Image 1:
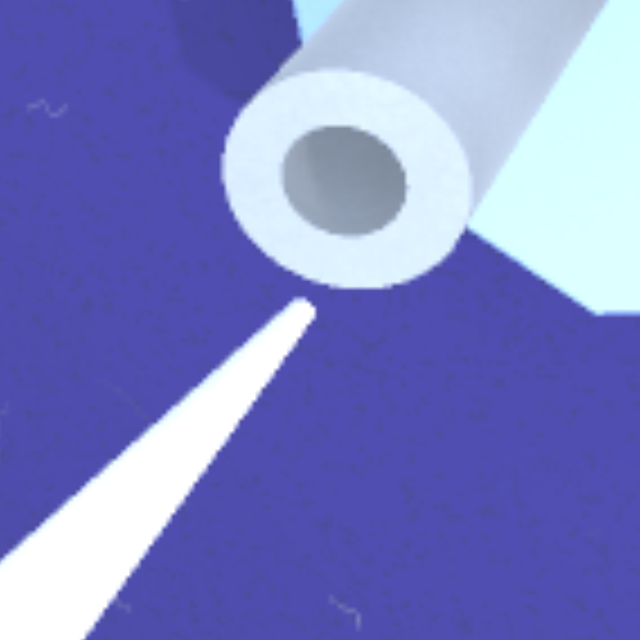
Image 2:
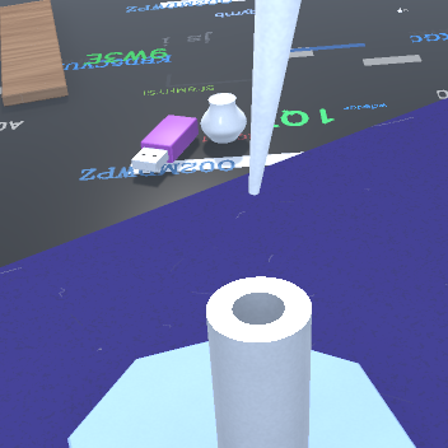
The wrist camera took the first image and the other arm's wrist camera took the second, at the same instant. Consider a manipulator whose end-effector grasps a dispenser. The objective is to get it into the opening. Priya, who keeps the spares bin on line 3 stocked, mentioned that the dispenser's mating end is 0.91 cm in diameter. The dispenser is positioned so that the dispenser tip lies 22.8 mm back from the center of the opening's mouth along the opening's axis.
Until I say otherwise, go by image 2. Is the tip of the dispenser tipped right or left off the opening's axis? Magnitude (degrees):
7 degrees left
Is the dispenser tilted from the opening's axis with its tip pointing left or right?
left
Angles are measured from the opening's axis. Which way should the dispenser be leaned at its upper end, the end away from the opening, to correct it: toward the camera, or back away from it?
Back away from it
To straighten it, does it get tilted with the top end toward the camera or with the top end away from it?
Top away
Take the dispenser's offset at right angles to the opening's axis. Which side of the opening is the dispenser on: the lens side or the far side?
the far side
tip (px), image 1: (302, 309)
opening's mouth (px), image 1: (342, 181)
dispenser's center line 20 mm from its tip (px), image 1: (170, 456)
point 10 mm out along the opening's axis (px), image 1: (305, 230)
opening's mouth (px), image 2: (258, 308)
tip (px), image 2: (253, 191)
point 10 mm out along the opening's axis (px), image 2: (257, 264)
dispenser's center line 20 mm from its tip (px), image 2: (267, 87)
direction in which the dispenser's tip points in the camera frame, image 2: [-0.02, 0.66, 0.75]
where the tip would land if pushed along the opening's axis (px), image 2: (257, 296)
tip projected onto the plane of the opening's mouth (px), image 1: (389, 189)
